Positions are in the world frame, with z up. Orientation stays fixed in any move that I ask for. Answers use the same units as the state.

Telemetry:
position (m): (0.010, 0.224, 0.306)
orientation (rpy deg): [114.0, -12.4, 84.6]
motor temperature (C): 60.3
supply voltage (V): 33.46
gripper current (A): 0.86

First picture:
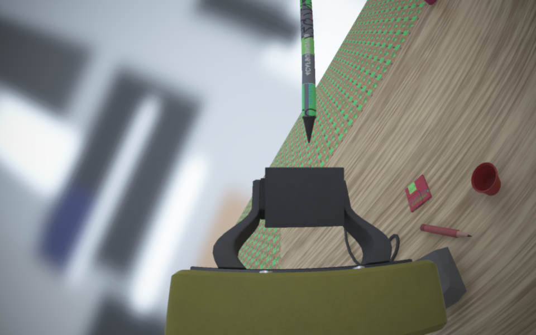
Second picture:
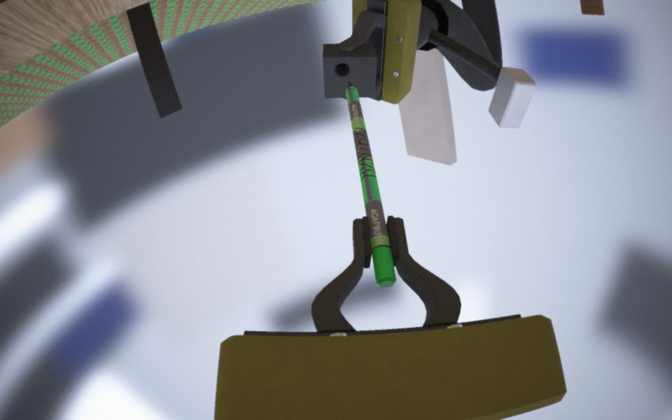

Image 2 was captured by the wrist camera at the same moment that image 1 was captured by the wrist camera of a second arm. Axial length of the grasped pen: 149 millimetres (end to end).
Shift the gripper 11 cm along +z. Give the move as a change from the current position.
(0.000, 0.000, 0.110)
